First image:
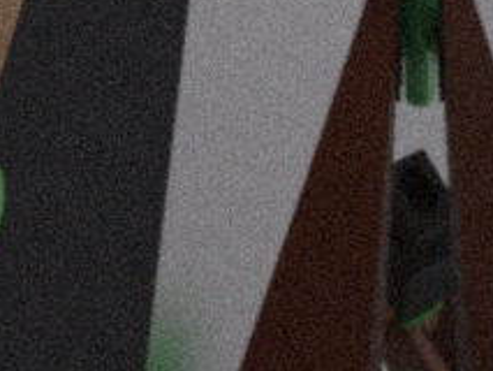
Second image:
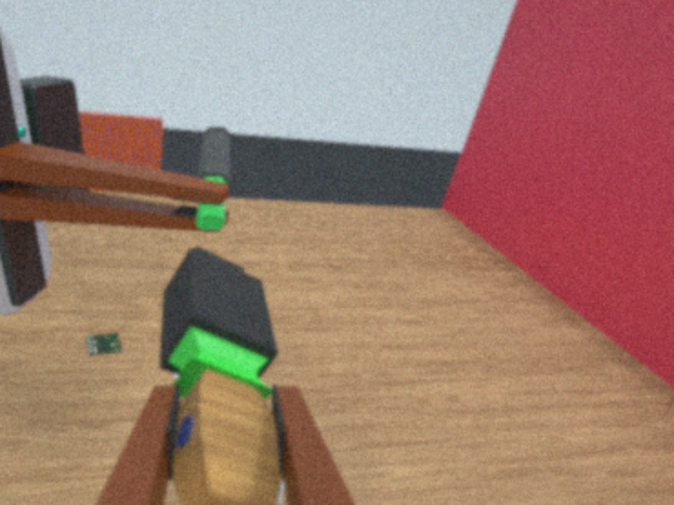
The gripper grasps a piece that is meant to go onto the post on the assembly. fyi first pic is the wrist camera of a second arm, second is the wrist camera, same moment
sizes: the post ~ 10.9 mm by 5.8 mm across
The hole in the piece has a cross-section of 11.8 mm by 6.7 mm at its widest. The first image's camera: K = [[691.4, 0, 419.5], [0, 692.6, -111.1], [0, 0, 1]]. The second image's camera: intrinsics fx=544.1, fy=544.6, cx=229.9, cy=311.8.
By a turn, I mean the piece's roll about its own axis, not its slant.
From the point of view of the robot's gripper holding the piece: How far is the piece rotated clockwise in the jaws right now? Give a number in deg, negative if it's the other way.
30
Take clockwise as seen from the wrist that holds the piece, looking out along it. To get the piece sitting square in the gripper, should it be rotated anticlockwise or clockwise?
Anticlockwise
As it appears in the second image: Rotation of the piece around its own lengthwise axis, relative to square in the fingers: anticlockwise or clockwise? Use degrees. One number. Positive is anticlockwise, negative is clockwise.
-30
